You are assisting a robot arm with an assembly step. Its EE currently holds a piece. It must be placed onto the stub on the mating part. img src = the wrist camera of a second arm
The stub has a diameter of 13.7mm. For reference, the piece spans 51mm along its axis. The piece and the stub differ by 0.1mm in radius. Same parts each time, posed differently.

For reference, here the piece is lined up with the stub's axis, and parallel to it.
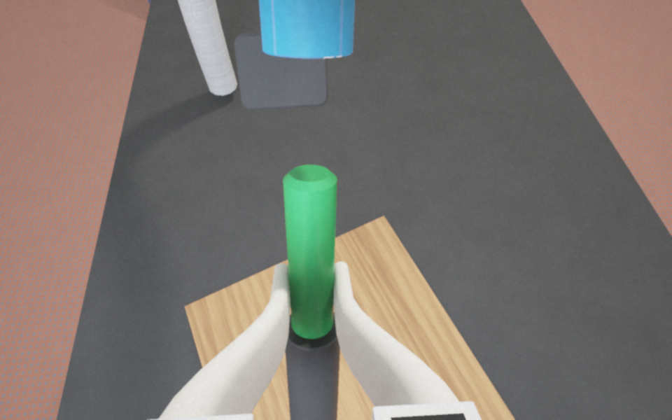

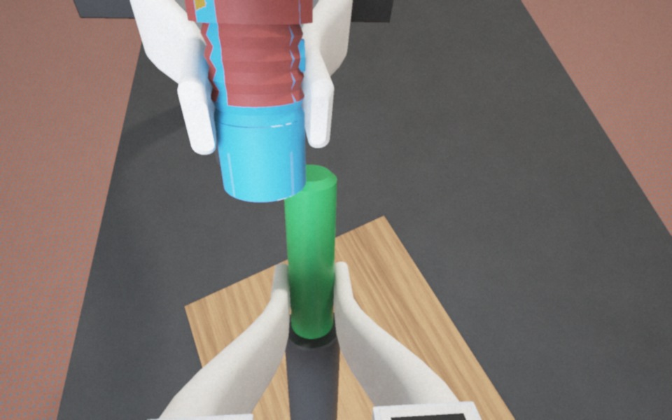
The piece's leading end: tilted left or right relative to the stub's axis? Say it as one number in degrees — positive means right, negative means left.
0
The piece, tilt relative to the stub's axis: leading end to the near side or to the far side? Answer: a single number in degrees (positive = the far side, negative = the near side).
0
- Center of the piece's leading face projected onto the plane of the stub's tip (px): (265, 183)

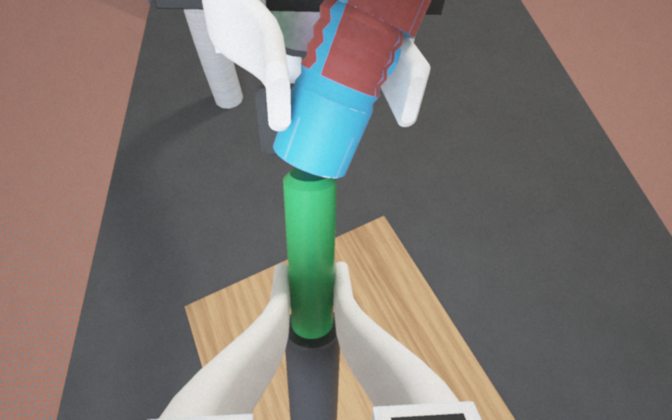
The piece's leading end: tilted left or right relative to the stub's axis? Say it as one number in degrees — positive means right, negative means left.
-21
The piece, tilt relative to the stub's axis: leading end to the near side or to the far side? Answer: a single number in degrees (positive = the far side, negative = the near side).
-4
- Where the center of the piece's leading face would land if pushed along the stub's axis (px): (310, 172)

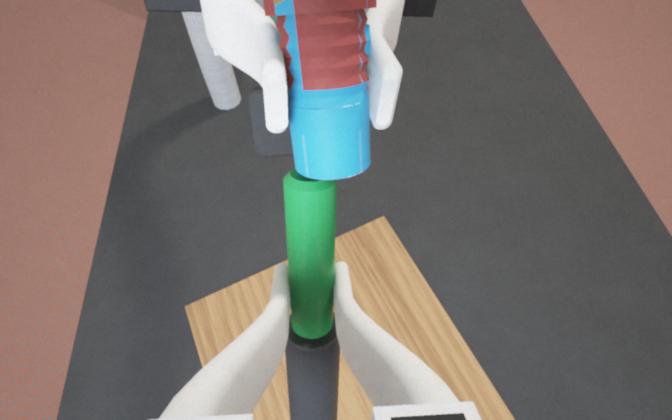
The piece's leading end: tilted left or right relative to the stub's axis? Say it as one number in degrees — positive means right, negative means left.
5
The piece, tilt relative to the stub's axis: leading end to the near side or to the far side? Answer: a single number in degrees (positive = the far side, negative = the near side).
-1
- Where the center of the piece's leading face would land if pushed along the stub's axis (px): (332, 171)

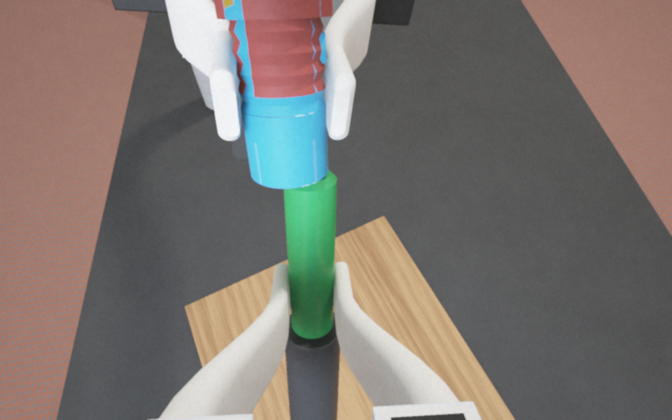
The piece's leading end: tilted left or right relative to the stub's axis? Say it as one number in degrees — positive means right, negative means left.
2
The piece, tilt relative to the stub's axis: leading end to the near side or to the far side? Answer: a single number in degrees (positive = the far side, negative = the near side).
0
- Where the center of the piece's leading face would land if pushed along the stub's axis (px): (290, 174)

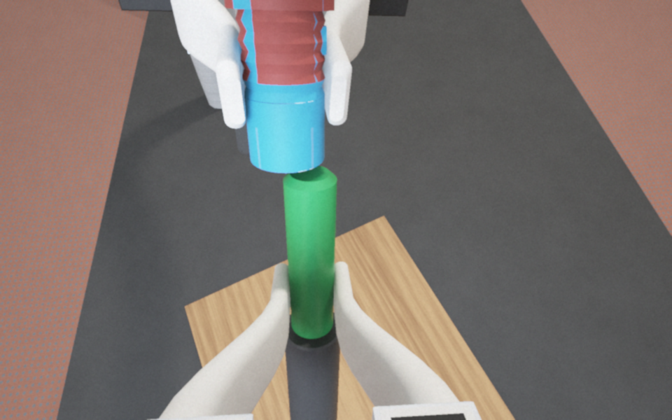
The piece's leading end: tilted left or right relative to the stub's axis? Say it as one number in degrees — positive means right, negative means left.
0
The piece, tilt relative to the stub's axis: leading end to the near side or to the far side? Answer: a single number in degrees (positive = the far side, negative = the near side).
0
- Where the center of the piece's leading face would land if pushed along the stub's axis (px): (288, 165)
